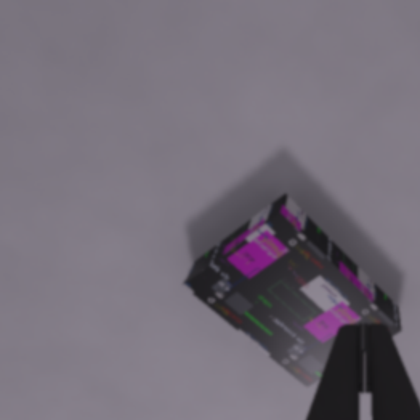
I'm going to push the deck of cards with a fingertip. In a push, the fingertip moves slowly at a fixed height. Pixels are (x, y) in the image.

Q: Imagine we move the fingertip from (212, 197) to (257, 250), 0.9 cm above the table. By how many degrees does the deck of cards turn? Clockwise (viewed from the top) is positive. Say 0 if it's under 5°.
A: 0
